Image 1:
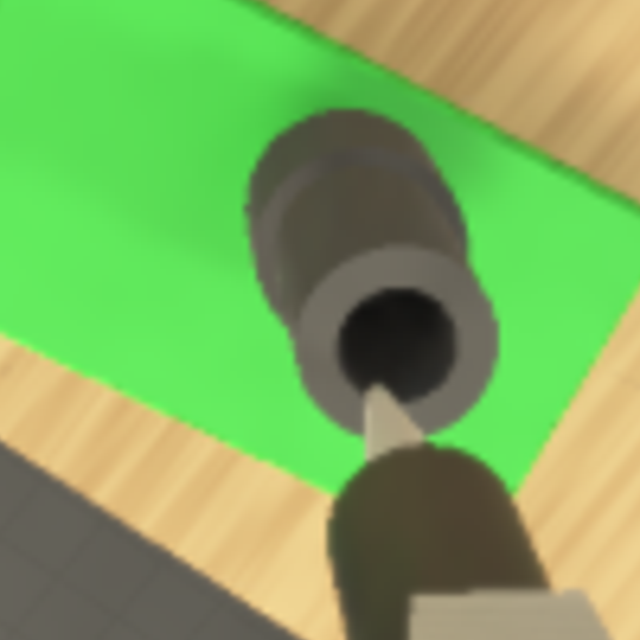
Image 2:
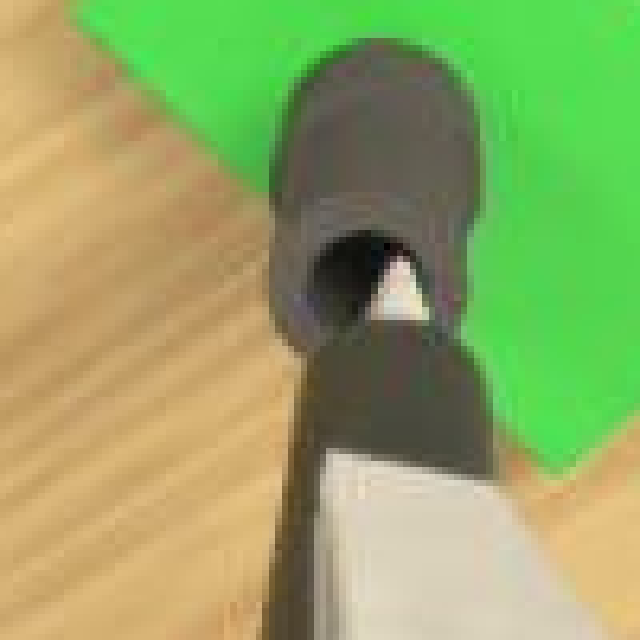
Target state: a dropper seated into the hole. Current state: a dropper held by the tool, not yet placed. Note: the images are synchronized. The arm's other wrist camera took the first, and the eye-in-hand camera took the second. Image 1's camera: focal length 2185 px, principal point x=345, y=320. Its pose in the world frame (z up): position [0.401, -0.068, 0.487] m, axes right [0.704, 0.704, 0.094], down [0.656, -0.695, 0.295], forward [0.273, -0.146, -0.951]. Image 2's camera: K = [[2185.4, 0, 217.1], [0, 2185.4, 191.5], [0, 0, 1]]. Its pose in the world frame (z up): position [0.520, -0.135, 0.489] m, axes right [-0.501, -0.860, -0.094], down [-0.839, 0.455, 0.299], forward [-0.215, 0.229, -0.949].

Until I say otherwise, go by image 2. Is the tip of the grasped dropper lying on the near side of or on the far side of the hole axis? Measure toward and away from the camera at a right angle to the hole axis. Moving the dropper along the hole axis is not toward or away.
Near side

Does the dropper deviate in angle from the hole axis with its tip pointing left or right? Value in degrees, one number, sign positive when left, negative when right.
0
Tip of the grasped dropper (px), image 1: x=377, y=396
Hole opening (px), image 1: x=397, y=346
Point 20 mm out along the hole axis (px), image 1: x=425, y=419
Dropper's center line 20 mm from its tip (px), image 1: x=403, y=476
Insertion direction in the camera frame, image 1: [-0.09, -0.29, 0.95]
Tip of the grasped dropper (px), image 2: x=399, y=269
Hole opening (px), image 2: x=366, y=288
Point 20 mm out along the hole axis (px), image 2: x=359, y=369
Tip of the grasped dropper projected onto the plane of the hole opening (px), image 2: x=400, y=258
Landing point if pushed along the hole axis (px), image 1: x=373, y=385
